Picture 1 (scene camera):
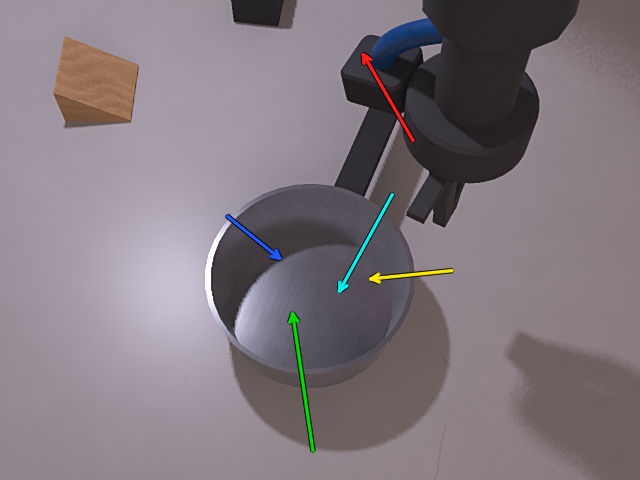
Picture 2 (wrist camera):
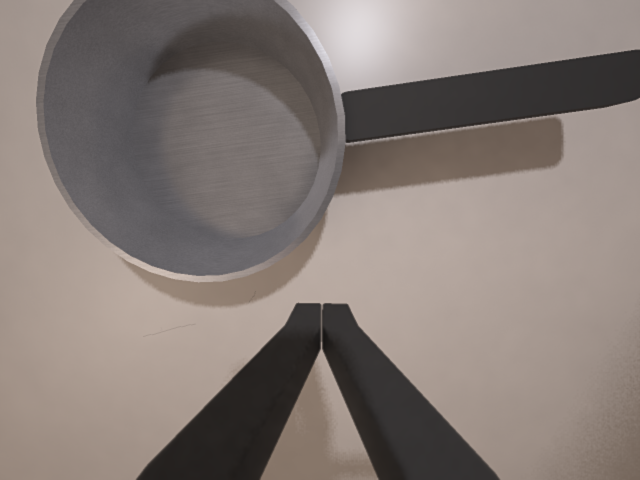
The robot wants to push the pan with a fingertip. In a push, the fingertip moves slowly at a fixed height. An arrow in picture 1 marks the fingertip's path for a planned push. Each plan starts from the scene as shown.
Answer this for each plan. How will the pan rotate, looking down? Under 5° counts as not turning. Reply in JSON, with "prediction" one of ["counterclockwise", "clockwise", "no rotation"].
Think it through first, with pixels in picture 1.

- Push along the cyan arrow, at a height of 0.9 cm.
Center of mass: (315, 283)
Path: (392, 194) to (339, 290)
Looking along the push, its line passes 1.6 cm left of the center of mass.
Pushing on the left turns it clockwise.
Answer: {"prediction": "clockwise"}

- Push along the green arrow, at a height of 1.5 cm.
Center of mass: (315, 283)
Path: (312, 450) to (292, 313)
Looking along the push, its line passes 2.0 cm left of the center of mass.
Pushing on the left turns it clockwise.
Answer: {"prediction": "clockwise"}
